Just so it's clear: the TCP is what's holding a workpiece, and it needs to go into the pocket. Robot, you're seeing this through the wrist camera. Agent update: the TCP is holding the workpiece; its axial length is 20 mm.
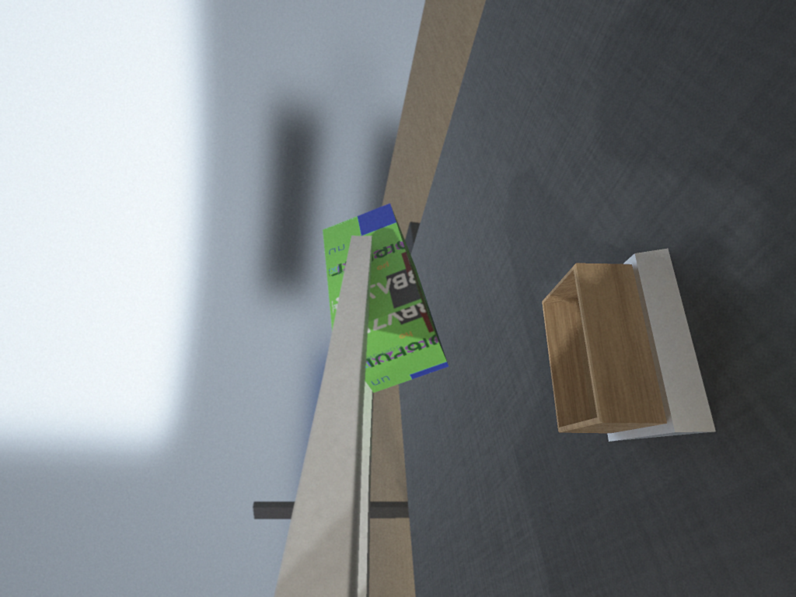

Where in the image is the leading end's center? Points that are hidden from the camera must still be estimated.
(418, 280)
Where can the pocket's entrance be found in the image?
(566, 351)
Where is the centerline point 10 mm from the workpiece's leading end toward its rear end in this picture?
(382, 293)
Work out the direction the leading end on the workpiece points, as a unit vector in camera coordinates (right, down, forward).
[0.93, -0.34, -0.09]
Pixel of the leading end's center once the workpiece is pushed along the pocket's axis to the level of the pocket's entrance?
(586, 283)
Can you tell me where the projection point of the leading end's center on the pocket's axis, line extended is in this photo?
(414, 348)
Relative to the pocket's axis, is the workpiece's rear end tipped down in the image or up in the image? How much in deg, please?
21° down
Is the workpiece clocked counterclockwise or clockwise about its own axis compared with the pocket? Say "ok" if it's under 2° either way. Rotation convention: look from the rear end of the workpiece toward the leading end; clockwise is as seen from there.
Counterclockwise
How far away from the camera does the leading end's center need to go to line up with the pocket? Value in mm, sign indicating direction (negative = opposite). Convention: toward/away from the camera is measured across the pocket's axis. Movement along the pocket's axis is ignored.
13.4
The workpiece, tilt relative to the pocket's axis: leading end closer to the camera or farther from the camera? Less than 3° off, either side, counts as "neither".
Closer
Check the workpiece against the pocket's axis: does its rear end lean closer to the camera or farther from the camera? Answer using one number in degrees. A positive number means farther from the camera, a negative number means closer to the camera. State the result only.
7
